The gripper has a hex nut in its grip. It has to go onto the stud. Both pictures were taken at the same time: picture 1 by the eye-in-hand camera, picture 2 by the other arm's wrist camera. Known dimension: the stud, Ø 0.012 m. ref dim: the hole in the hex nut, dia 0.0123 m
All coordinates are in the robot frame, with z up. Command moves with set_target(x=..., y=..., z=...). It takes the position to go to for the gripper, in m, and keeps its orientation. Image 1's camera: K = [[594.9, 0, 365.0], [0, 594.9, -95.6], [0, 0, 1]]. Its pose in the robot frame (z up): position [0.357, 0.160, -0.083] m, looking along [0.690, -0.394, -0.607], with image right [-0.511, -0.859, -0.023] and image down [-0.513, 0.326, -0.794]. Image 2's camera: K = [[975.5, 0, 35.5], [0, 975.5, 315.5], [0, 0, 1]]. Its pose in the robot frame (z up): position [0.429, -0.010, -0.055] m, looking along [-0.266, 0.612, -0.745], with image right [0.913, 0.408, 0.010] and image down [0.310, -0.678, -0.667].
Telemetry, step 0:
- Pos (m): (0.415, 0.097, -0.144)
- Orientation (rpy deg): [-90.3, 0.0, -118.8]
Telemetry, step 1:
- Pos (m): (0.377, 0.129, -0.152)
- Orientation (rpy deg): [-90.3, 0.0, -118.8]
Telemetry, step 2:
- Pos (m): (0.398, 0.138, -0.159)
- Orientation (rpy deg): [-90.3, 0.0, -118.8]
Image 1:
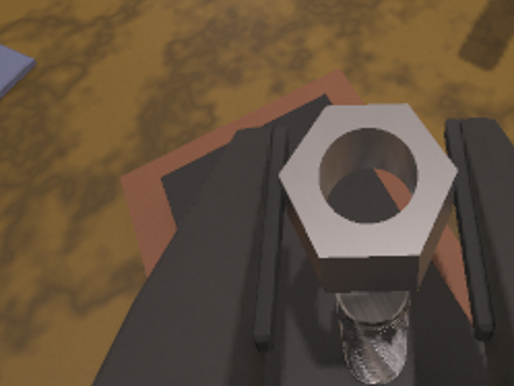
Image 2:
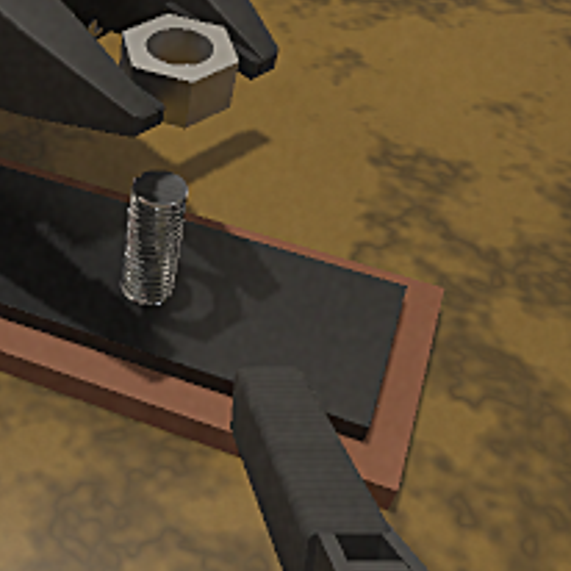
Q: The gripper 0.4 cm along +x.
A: set_target(x=0.402, y=0.138, z=-0.159)
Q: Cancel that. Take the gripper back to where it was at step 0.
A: set_target(x=0.415, y=0.097, z=-0.144)
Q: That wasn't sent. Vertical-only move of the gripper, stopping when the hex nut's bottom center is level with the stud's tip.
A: set_target(x=0.398, y=0.138, z=-0.182)
